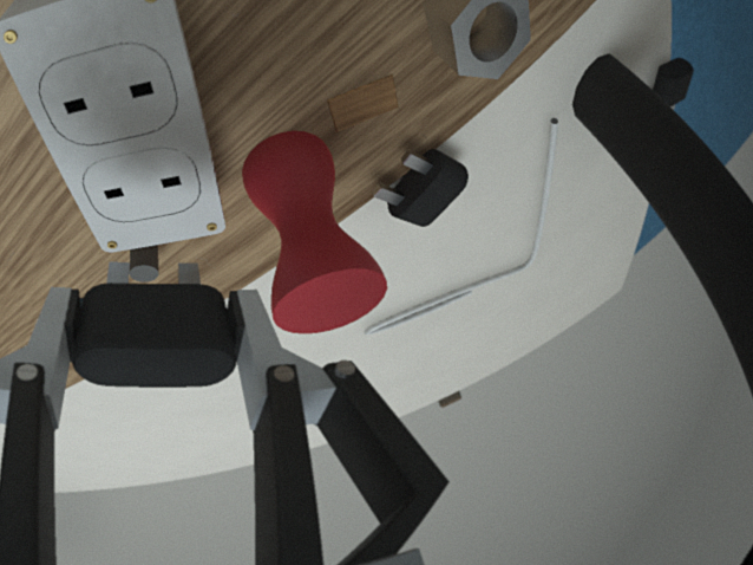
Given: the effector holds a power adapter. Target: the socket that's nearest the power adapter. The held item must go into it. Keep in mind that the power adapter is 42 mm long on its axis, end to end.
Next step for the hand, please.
Swing the power adapter's back end 15.6° to the far side, pivoting on its leading end. Twist it 16.0° counterclockwise, as seen from its back end. Move the power adapter 3.8 mm left and 3.1 mm to the near side. Then guide it straight in.
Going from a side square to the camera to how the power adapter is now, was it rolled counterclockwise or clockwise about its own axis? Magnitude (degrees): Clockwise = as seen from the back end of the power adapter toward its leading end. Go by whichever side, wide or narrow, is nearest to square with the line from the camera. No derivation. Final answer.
clockwise, 1.7°
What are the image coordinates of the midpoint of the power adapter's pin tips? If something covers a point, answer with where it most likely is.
(153, 266)
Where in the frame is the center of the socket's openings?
(142, 187)
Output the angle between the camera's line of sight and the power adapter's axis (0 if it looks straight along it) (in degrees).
38.2°
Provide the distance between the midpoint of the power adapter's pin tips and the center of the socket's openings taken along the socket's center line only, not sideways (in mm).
33.7 mm
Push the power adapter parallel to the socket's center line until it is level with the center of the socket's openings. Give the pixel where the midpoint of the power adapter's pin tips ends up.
(152, 193)
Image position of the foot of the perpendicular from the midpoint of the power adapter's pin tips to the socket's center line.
(141, 261)
